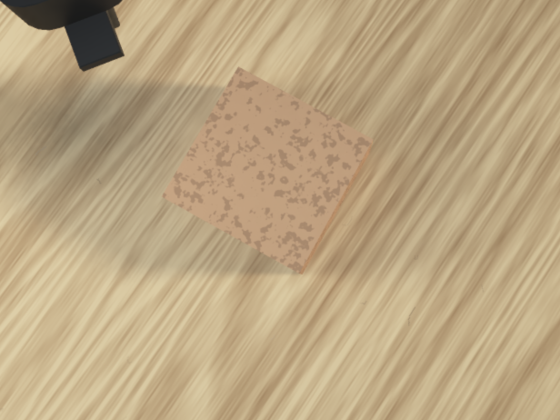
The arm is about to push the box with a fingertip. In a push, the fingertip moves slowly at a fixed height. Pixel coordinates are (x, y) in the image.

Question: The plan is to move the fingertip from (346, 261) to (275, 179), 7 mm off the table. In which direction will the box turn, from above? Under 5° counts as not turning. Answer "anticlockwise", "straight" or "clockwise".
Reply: straight
